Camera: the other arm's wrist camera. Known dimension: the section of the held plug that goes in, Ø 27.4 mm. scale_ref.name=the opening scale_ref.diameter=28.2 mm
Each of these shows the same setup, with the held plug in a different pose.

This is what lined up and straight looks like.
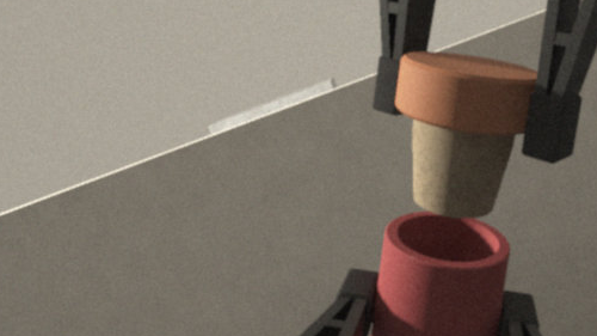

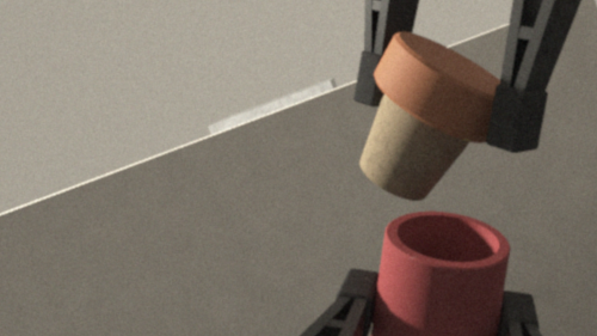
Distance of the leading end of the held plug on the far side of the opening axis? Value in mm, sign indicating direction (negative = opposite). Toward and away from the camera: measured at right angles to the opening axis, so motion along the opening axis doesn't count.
10.5
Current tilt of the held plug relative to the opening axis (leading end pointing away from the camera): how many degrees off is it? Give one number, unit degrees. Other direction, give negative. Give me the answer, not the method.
4

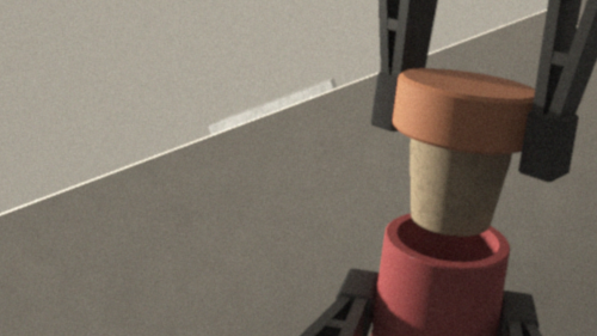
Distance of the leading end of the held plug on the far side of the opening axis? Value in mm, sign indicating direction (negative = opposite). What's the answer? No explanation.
0.3
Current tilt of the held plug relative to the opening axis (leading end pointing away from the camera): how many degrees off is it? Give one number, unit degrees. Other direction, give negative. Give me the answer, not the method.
0

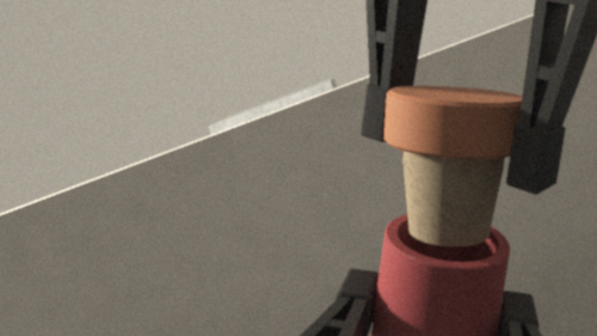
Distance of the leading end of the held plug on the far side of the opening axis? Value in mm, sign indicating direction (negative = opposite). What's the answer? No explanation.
0.2
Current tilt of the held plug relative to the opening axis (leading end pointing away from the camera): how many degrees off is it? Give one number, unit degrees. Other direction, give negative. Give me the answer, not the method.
-4

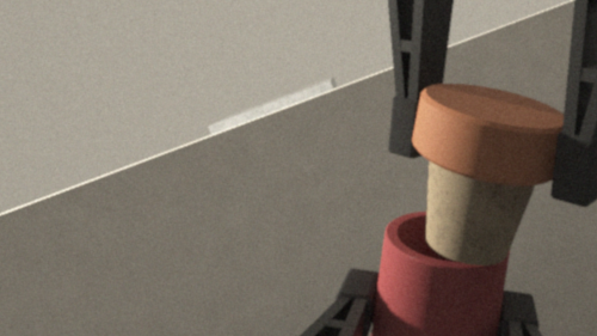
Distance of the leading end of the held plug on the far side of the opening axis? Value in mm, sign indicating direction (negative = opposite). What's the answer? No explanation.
-6.5
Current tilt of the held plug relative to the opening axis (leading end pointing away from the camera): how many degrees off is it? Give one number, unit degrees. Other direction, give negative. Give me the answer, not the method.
2

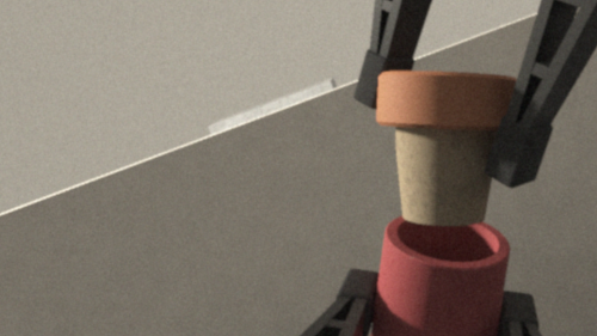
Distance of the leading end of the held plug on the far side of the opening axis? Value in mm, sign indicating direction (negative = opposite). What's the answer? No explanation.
-2.9
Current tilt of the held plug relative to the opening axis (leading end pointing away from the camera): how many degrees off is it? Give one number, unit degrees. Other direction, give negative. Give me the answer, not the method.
-12

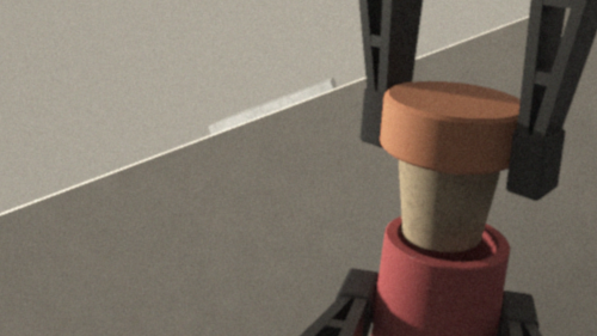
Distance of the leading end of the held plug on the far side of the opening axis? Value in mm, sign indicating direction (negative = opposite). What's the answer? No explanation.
0.9
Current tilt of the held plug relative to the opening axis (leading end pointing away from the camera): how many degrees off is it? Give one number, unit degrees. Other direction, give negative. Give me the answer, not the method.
3

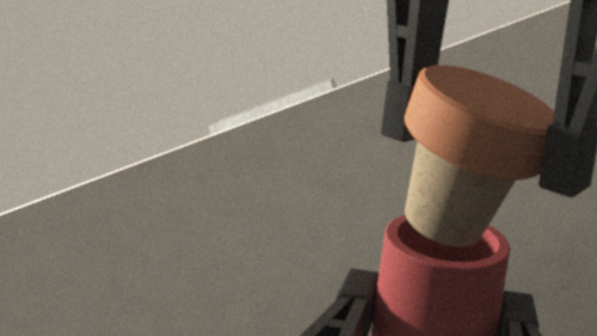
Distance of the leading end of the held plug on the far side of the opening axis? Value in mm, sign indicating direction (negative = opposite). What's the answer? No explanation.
-1.8
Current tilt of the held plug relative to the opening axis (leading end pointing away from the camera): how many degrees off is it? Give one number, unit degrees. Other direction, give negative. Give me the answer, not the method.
6
